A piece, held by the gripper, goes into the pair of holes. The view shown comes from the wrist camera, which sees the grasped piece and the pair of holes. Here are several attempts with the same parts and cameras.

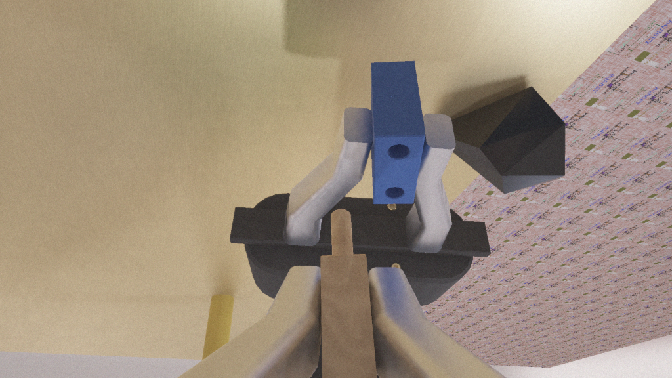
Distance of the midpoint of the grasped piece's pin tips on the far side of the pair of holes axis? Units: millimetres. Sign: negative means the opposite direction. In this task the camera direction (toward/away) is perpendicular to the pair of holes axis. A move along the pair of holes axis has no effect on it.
0.3

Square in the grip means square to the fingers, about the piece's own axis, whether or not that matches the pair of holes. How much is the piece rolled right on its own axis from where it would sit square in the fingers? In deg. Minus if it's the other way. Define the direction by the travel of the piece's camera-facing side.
0

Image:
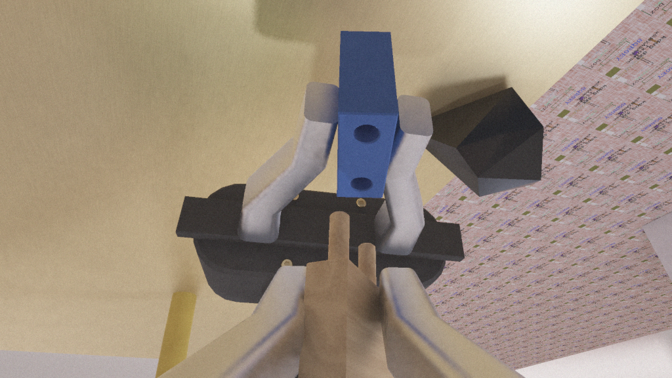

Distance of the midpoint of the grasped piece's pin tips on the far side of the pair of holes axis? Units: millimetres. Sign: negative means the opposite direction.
17.3

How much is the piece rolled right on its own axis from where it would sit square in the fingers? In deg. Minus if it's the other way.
-23

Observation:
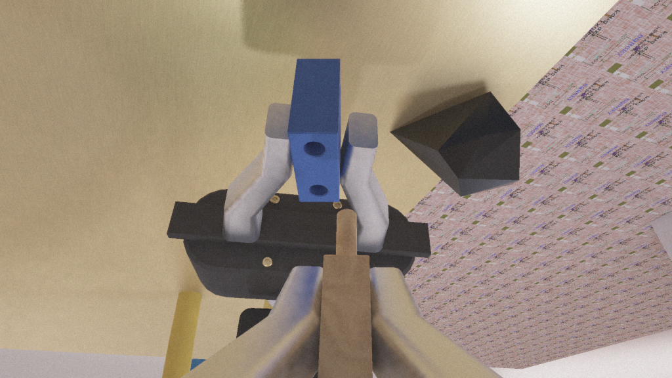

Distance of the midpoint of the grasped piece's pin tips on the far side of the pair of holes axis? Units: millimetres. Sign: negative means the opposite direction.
2.3

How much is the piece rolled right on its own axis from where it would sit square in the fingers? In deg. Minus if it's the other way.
0

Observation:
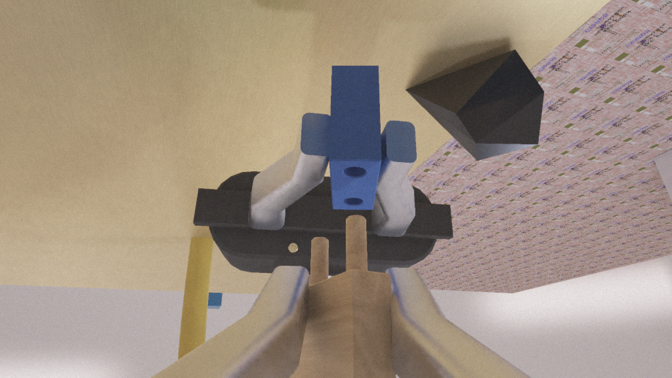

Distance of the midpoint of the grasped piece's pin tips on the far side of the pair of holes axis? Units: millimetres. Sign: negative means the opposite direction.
-4.3

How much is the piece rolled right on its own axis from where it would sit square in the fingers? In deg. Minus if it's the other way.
29

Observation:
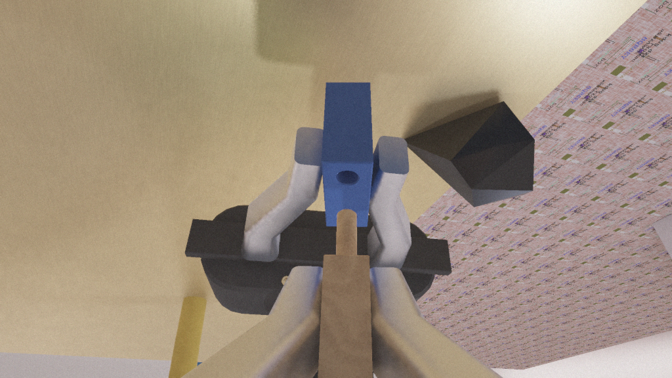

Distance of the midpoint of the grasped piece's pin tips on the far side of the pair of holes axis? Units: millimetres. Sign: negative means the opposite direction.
0.0

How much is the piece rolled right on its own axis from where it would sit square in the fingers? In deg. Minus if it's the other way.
0

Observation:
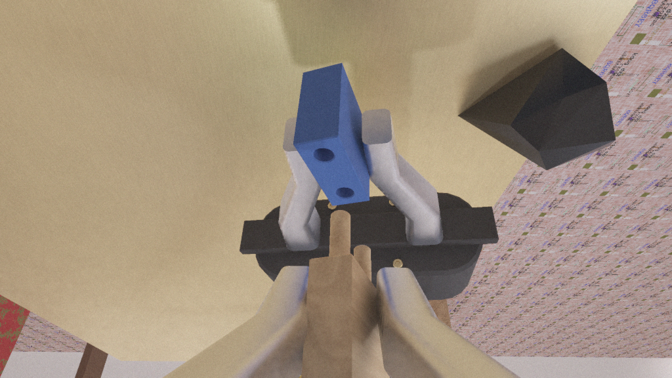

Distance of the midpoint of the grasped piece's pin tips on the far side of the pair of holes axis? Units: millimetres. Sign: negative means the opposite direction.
-1.8

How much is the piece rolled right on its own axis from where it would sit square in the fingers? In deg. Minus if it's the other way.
-18
